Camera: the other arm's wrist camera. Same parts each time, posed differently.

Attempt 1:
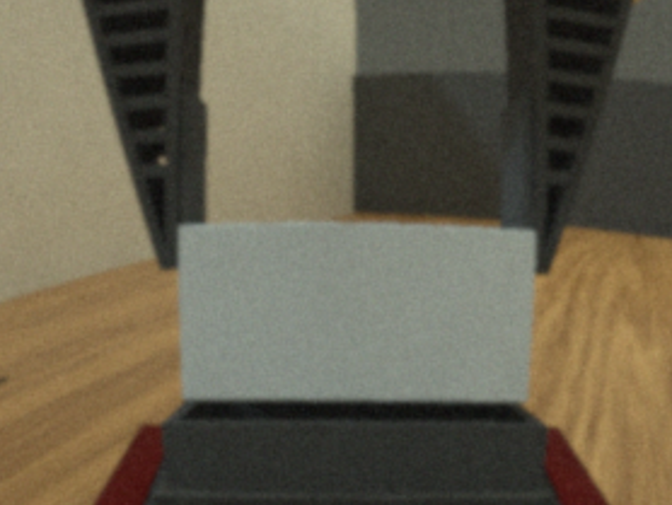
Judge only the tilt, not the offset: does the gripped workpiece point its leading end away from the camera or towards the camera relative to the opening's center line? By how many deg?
0°

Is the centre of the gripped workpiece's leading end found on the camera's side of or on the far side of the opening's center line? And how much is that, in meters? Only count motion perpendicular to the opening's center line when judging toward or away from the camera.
0.0000 m

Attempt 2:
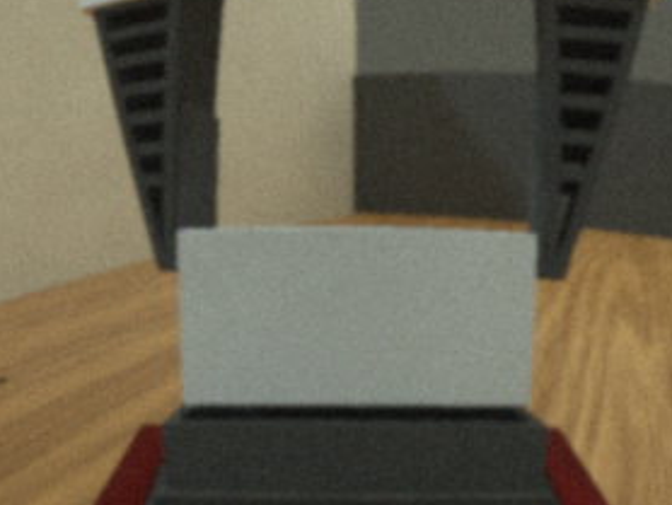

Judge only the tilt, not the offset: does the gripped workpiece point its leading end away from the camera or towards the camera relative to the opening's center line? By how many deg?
0°

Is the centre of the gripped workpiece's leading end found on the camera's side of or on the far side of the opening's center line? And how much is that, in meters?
0.0004 m to the camera's side

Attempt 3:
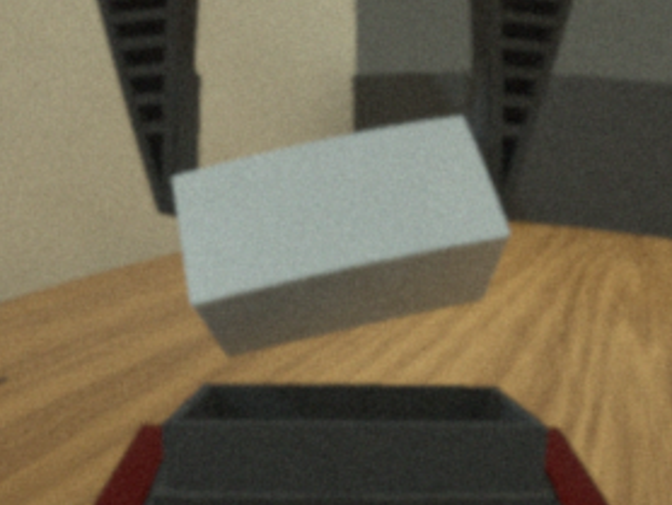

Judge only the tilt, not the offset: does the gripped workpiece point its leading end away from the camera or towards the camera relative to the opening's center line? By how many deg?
27° towards

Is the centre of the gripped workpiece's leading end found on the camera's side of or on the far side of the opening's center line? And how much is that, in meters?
0.0062 m to the far side

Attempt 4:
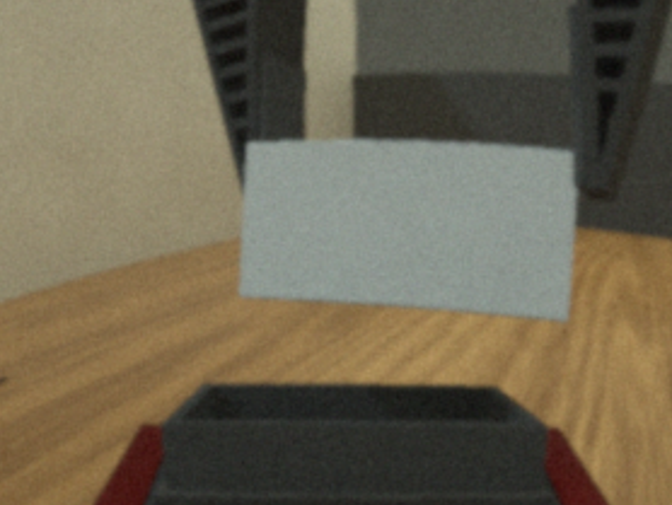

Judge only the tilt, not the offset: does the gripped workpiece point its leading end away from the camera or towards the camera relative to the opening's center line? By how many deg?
2° towards

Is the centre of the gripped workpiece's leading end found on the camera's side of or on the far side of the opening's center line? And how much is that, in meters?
0.0057 m to the far side

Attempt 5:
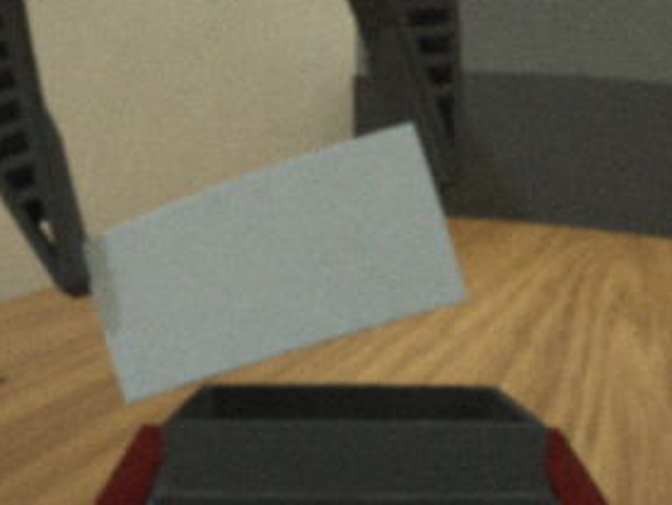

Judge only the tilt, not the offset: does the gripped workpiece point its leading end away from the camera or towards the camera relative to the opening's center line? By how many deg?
5° towards

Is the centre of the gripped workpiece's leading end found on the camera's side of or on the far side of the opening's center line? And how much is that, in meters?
0.0035 m to the camera's side

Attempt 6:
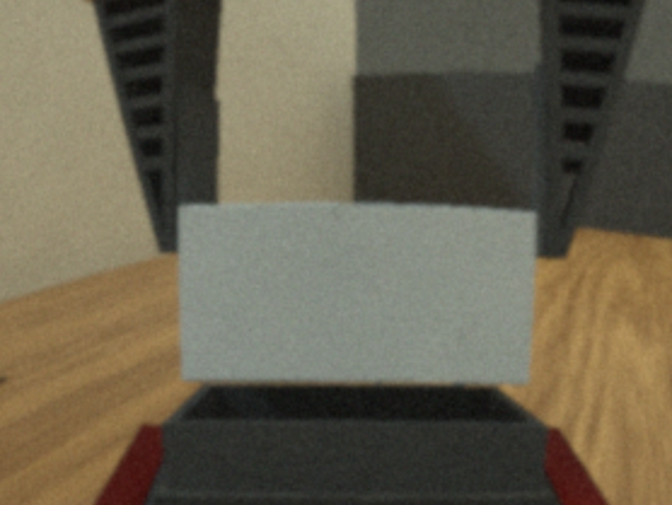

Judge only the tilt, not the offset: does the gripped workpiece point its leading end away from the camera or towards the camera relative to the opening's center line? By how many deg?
0°

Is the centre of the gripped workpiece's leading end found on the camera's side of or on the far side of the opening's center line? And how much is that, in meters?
0.0000 m

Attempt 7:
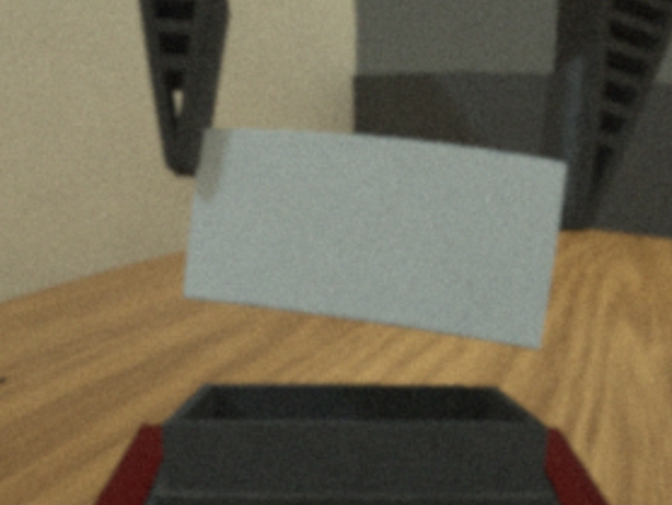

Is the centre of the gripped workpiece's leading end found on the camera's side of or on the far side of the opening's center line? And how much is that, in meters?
0.0034 m to the camera's side

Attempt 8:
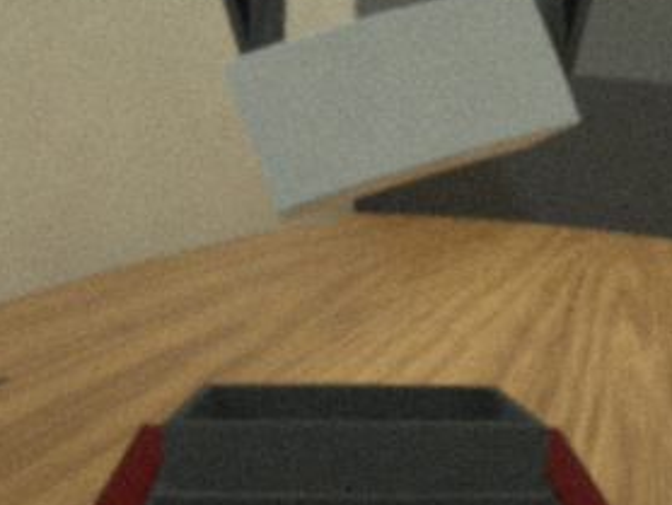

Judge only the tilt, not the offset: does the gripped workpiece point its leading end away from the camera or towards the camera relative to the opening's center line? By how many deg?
4° away

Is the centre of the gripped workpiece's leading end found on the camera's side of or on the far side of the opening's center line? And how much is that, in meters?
0.0079 m to the far side
